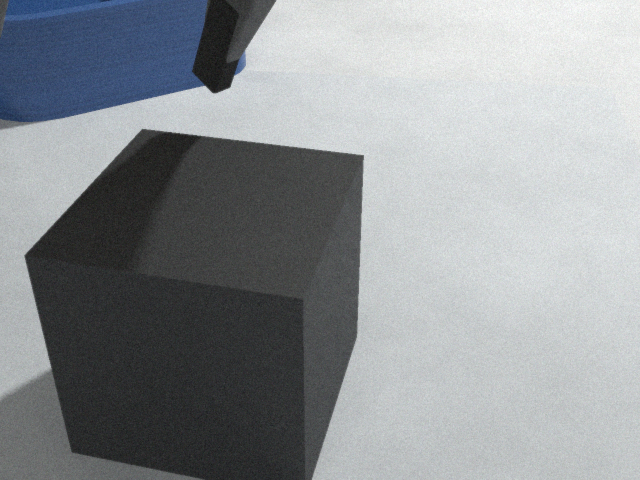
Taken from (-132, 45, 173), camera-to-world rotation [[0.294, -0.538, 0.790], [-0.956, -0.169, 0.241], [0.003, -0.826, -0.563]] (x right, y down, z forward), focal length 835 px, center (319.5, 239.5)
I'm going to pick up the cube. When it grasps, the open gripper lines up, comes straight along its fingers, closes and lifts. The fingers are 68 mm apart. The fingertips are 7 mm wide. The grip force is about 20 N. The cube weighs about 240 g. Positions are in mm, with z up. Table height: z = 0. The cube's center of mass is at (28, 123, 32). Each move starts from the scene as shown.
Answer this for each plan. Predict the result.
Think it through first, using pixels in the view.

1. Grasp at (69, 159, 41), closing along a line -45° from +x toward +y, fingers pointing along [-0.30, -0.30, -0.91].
Open fingertips: (50, 209) and (258, 157)
Their height above the table: 41 mm
Way in: clear.
Between the pads: nothing. They close 7 mm to the side of it.
Answer: The fingers miss it, and close on air.

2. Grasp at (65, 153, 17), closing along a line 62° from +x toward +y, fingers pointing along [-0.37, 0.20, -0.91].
Open fingertips: (118, 213) and (247, 300)
Their height above the table: 17 mm
Way in: a finger hits the cube at (301, 149).
Answer: A finger hits the cube on the way in.
